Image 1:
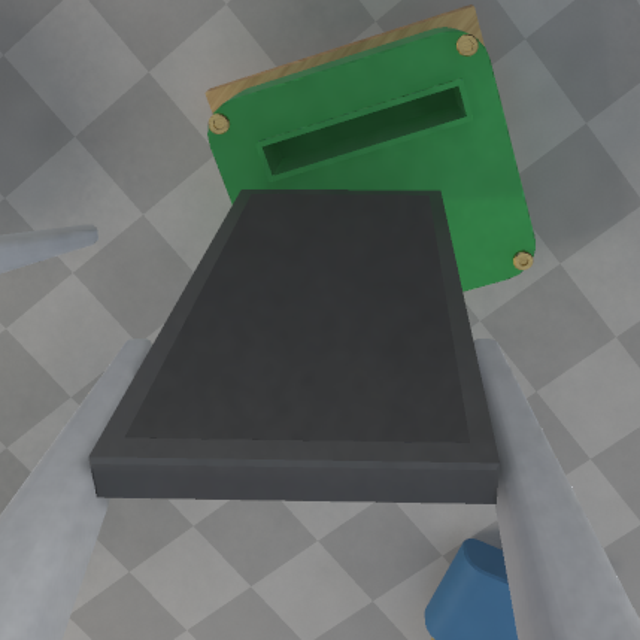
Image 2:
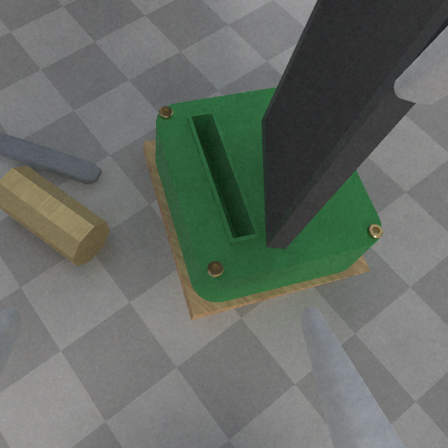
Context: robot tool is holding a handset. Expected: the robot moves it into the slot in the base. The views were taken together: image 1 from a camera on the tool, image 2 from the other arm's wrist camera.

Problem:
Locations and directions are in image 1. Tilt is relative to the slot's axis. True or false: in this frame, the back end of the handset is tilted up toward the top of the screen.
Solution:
False
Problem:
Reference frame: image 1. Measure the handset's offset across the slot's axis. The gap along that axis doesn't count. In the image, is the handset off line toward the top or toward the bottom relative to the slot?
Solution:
Toward the bottom
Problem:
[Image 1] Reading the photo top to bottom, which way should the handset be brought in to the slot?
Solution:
Toward the top
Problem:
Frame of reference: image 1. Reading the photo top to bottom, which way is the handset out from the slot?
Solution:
Toward the bottom
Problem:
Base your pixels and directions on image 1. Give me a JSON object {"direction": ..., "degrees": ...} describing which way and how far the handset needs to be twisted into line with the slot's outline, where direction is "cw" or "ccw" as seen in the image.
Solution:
{"direction": "ccw", "degrees": 17}
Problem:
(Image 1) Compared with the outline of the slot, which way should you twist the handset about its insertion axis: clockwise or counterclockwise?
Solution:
Twist it counterclockwise.
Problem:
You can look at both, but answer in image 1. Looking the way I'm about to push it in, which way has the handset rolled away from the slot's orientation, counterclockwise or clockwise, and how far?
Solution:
Clockwise, 17°.
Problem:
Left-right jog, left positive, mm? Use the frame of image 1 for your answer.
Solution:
-6.6 mm
